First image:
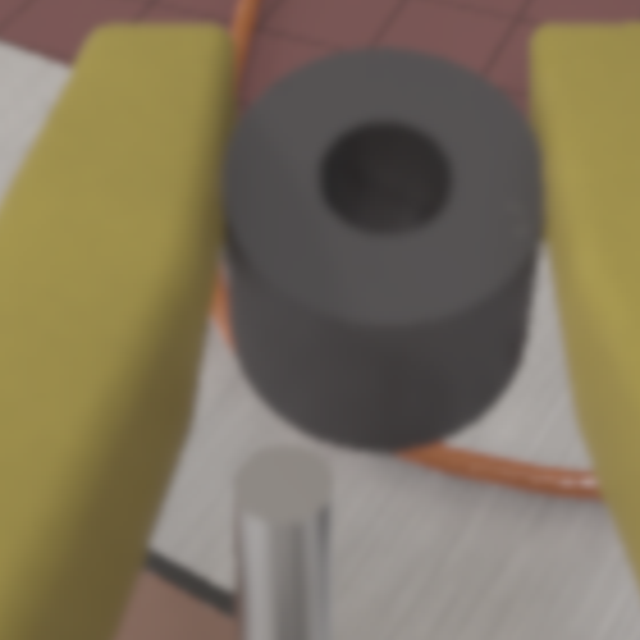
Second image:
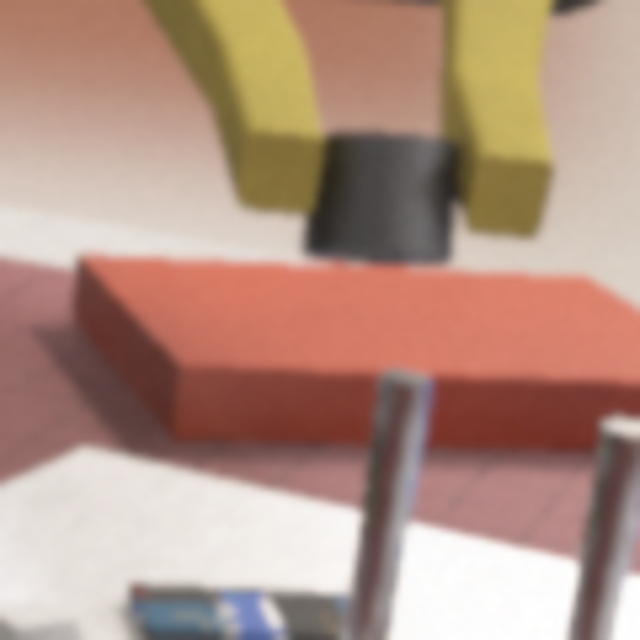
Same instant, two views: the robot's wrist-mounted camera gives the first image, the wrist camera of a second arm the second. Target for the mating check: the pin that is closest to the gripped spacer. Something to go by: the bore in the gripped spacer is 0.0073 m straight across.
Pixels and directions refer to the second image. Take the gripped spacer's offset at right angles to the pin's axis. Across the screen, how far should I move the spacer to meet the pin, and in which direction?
5.6 mm to the right
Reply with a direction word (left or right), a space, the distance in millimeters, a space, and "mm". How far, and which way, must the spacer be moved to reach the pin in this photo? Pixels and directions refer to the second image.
right 5.6 mm
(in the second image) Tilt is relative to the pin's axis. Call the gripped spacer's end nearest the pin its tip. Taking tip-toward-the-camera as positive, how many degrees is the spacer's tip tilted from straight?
16 degrees
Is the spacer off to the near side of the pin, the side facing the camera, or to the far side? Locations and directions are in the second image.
near
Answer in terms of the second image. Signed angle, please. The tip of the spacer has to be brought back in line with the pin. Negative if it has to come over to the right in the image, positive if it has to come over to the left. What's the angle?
4°
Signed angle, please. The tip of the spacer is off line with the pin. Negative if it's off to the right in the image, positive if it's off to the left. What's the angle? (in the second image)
-4°
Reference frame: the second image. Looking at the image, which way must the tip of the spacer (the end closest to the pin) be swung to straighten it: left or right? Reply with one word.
left
